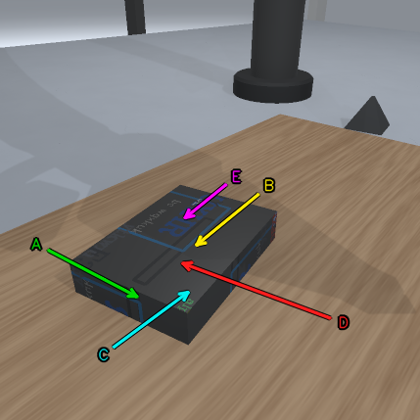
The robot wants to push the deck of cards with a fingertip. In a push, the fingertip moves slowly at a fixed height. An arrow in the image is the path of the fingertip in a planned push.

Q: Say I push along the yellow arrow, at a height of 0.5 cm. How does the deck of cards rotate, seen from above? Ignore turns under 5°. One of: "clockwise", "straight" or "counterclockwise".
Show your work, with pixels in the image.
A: The push goes from (258, 194) to (196, 244).
In the image, it goes mostly left.
The center of mass is at (183, 248). Projected to the push's height, it's at (183, 254).
The push's line passes through the center of mass.
Pushing left, through the center of mass, slides it with almost no turn.
Answer: straight
